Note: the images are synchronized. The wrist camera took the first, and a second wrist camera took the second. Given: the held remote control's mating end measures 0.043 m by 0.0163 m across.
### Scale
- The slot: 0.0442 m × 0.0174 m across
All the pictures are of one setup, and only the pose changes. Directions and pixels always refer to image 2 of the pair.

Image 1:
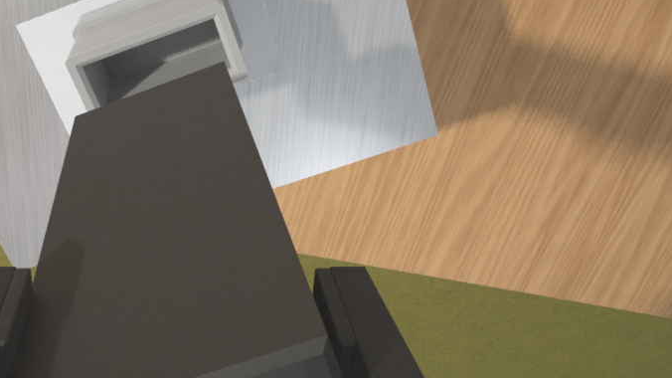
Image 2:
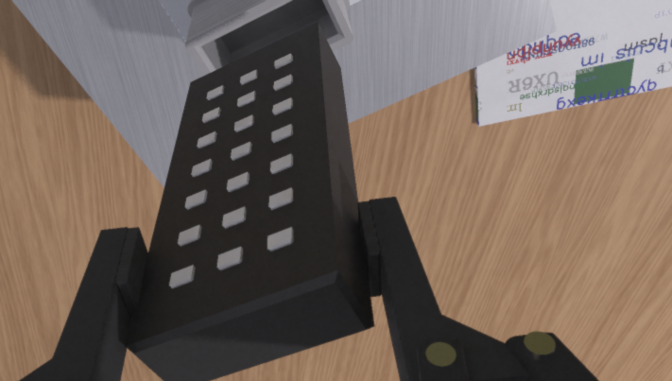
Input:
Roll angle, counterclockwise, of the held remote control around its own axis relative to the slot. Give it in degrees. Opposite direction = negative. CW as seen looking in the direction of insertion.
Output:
0
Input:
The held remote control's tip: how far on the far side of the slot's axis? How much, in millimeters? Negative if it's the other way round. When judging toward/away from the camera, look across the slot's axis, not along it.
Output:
-2.5
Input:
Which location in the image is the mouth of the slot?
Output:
[269, 42]

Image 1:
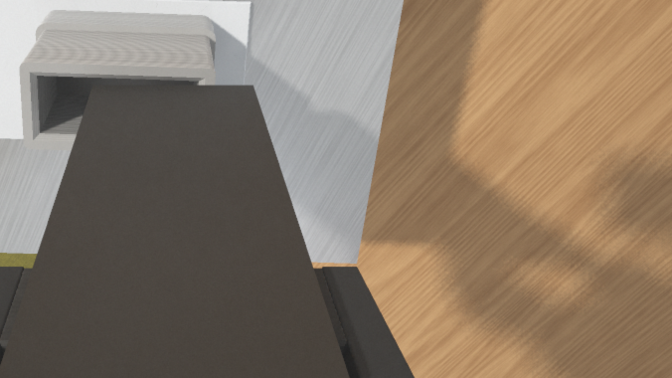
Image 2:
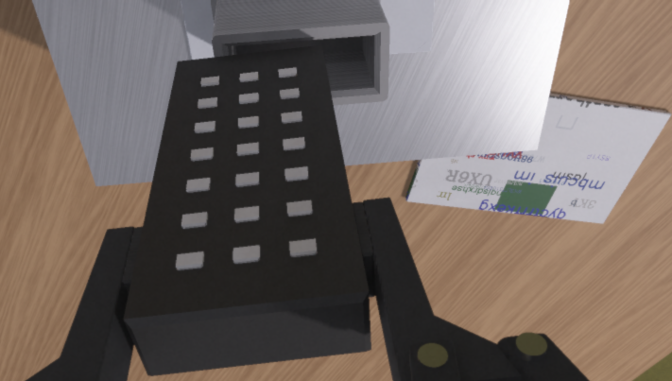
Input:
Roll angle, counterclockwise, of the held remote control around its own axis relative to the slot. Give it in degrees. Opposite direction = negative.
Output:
2
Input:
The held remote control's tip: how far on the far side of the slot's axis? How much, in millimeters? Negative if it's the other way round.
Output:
1.0
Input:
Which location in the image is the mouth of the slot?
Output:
[303, 70]

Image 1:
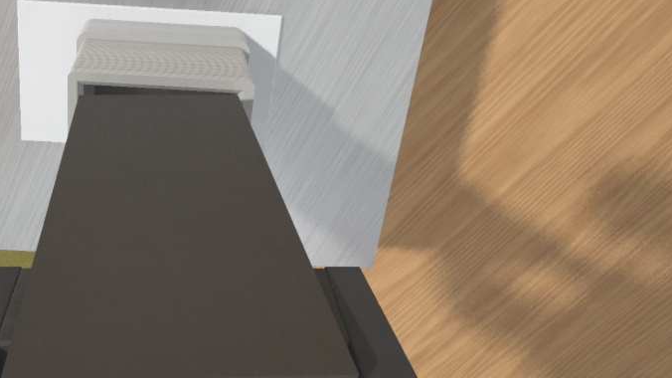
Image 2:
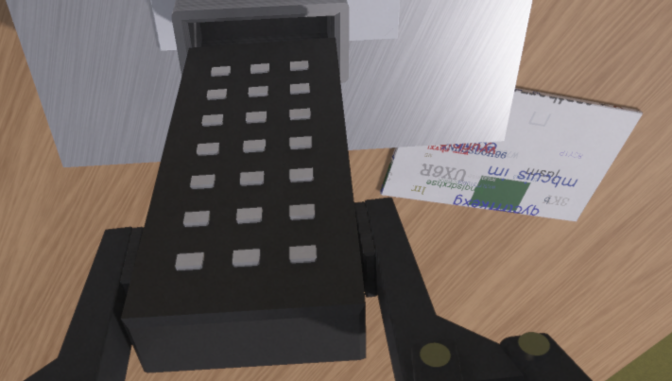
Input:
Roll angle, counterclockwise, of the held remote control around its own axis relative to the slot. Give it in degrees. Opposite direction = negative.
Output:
2
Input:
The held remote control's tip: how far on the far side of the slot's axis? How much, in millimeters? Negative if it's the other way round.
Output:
2.4
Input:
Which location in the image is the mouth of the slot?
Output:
[263, 48]
